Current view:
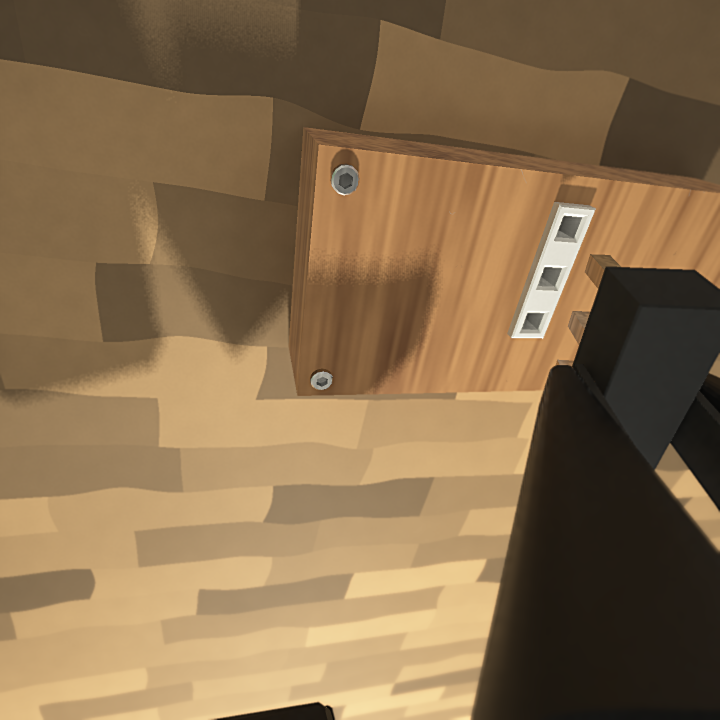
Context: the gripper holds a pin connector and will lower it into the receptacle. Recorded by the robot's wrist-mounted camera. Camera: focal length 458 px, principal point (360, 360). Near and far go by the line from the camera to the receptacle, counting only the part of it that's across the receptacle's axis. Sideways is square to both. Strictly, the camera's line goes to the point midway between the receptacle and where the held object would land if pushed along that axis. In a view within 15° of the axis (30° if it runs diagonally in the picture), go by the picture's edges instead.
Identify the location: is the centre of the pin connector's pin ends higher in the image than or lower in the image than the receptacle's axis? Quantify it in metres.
lower, 0.0033 m
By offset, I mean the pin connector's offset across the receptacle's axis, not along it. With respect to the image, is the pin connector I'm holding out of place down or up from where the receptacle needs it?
down
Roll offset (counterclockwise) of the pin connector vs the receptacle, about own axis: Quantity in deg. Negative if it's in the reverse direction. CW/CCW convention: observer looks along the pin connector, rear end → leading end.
8
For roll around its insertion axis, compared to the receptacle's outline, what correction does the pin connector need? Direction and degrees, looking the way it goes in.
Clockwise 8°
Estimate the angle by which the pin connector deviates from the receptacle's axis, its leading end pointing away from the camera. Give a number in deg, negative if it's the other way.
13
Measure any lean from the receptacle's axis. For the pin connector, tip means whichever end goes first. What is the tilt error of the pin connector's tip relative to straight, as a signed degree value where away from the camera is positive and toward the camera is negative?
+13°
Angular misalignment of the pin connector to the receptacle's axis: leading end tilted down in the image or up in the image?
up
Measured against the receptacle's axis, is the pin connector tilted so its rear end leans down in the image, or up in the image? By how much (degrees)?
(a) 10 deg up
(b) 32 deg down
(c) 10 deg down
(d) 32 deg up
c
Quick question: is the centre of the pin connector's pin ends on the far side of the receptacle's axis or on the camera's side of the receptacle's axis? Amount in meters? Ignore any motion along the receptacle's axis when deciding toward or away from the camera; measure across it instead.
camera's side, 0.0039 m
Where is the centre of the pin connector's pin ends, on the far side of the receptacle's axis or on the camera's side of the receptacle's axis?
camera's side
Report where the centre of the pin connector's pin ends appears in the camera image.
(579, 319)
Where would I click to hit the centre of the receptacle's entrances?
(551, 278)
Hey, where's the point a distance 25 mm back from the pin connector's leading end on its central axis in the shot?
(629, 396)
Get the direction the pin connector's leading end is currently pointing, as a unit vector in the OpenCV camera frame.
[0.07, -0.57, 0.82]
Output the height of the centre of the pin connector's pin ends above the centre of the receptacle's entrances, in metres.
0.0185 m
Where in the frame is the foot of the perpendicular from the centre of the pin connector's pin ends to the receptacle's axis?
(601, 314)
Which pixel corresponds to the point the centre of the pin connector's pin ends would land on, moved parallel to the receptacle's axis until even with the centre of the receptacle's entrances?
(531, 282)
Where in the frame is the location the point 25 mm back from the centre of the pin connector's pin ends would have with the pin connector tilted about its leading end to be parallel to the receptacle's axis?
(673, 393)
